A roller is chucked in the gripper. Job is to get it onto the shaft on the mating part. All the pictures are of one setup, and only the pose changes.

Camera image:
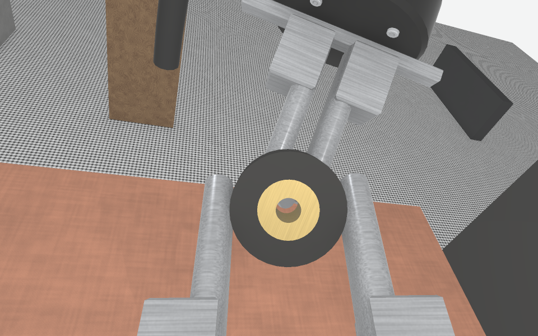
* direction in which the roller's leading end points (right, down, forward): [0.00, -0.12, 0.99]
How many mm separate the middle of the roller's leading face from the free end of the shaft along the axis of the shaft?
Hard to tell from nearly end-on: roughly 0 to 14 mm. A side view would settle it.

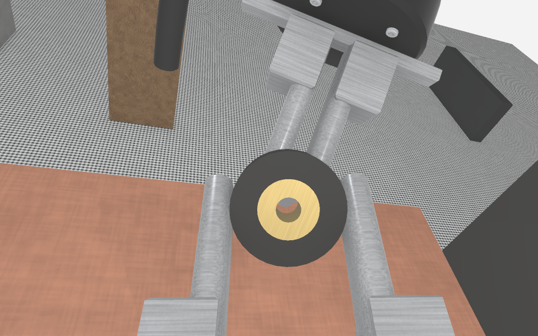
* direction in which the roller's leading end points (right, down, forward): [0.00, -0.11, 0.99]
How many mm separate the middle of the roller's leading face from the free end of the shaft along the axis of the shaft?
Hard to tell from nearly end-on: roughly 0 to 15 mm. A side view would settle it.

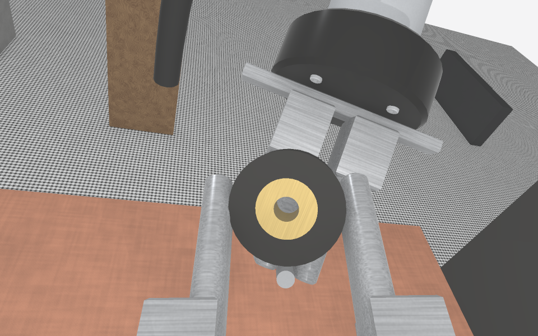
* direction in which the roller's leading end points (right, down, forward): [0.11, -0.09, 0.99]
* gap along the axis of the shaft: 3.8 mm

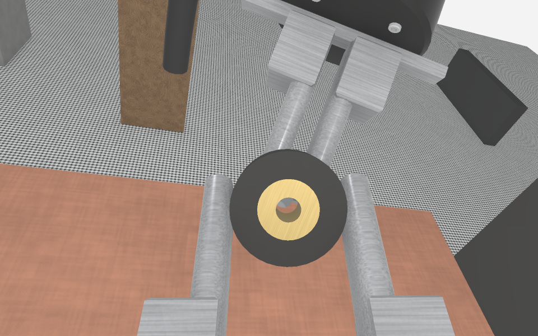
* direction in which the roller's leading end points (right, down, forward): [0.00, -0.11, 0.99]
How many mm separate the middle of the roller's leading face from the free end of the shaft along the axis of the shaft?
Hard to tell from nearly end-on: roughly 0 to 11 mm. A side view would settle it.

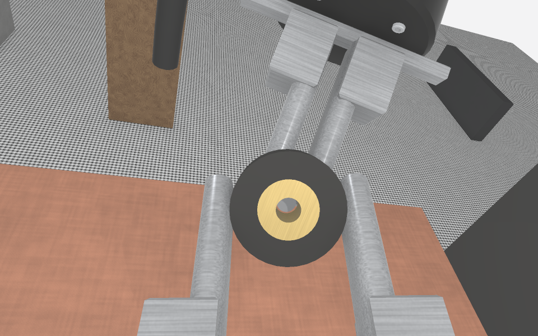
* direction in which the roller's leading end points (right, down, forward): [0.00, -0.11, 0.99]
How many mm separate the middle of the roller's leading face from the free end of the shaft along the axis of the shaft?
Hard to tell from nearly end-on: roughly 0 to 7 mm. A side view would settle it.

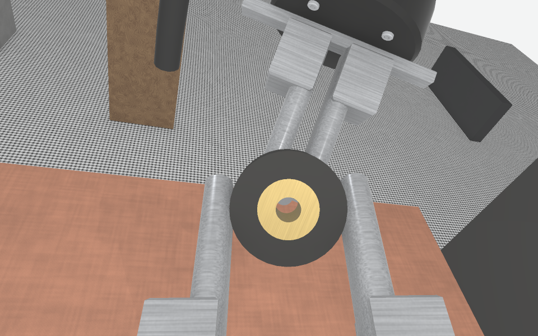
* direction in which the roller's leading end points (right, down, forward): [0.00, -0.10, 0.99]
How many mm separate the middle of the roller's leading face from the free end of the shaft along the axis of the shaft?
Hard to tell from nearly end-on: roughly 4 to 20 mm. A side view would settle it.

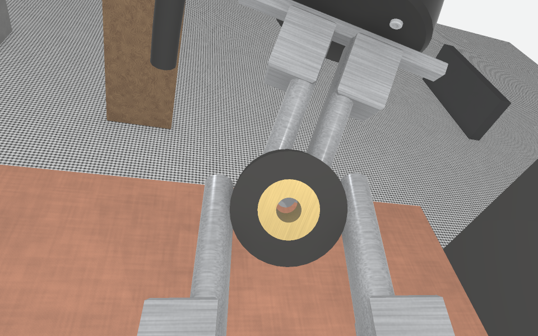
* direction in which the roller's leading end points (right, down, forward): [-0.02, -0.11, 0.99]
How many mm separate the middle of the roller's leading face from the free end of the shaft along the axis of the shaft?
Hard to tell from nearly end-on: roughly 0 to 8 mm. A side view would settle it.

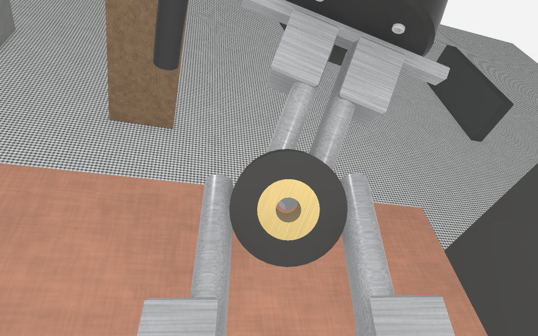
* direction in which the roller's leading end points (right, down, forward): [0.00, -0.11, 0.99]
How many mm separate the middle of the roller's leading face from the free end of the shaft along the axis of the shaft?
Hard to tell from nearly end-on: roughly 0 to 9 mm. A side view would settle it.
